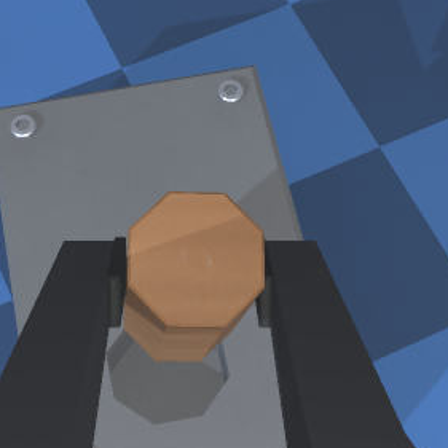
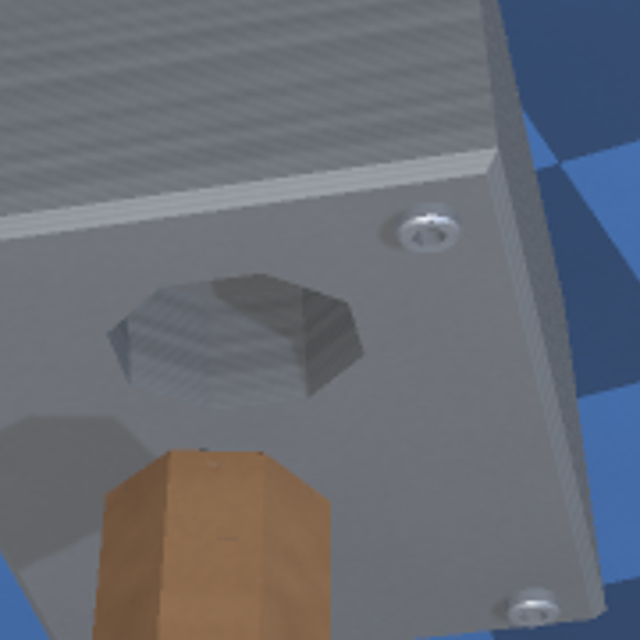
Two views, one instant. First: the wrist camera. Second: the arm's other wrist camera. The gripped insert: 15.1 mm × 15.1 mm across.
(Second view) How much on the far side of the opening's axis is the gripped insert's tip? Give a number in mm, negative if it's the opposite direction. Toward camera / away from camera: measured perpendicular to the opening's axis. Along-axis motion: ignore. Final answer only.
4
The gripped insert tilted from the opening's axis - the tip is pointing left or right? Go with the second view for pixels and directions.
Right
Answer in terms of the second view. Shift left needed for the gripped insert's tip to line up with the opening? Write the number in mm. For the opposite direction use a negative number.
-2
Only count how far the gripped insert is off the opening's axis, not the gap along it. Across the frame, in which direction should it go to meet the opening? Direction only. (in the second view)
right
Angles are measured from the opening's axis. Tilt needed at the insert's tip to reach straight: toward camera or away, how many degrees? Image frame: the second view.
Toward, 15°
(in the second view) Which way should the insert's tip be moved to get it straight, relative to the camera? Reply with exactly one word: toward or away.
toward
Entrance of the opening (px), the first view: (167, 364)
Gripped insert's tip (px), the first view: (178, 306)
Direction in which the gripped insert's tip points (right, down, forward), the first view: [-0.06, 0.25, 0.96]
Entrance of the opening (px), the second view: (236, 344)
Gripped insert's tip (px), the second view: (218, 526)
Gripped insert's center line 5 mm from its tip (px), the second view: (215, 586)
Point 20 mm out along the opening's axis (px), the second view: (247, 619)
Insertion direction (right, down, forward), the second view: [-0.01, -0.71, 0.70]
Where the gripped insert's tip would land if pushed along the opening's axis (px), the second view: (213, 376)
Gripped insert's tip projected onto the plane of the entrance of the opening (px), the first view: (179, 337)
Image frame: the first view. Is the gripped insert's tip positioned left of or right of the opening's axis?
Right
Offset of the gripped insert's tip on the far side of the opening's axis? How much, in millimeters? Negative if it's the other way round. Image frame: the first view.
4
